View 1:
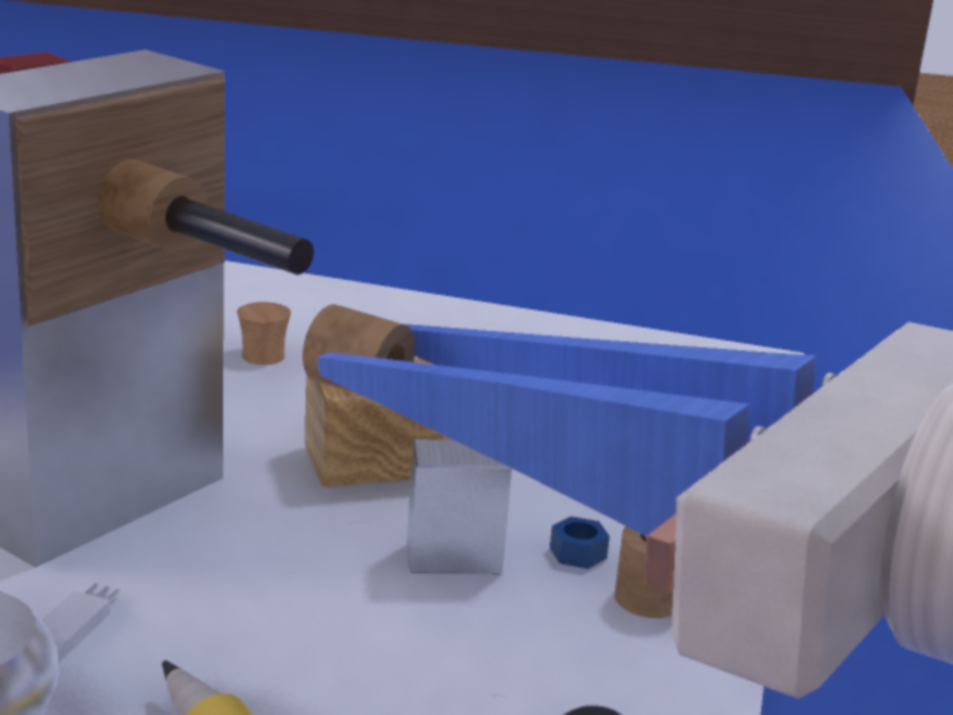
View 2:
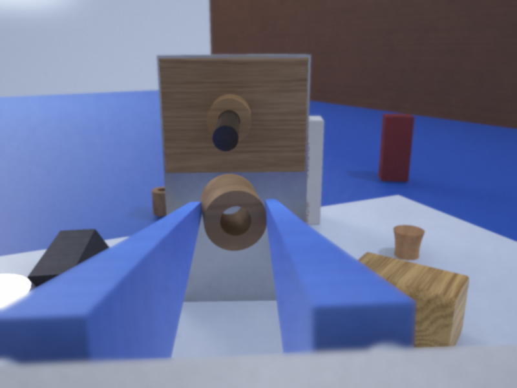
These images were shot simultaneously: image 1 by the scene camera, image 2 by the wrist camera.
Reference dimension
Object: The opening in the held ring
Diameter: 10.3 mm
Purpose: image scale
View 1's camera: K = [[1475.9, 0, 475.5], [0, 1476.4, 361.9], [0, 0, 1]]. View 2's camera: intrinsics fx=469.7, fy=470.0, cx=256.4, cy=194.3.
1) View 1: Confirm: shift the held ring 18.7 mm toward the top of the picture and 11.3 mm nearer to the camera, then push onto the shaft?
Not yet. Tilt the held ring's tail end 3 degrees toward the bottom of the picture and 7 degrees nearer to the camera, pivoting on its leading end. Then make that move, and guide it straight on.
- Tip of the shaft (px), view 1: (301, 257)
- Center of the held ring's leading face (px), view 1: (324, 342)
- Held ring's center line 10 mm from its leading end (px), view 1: (356, 352)
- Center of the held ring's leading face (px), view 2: (229, 201)
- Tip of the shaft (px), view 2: (225, 138)
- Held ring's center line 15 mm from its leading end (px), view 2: (233, 214)
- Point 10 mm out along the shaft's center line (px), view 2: (224, 143)
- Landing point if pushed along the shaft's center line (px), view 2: (229, 194)
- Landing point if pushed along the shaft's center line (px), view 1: (302, 333)
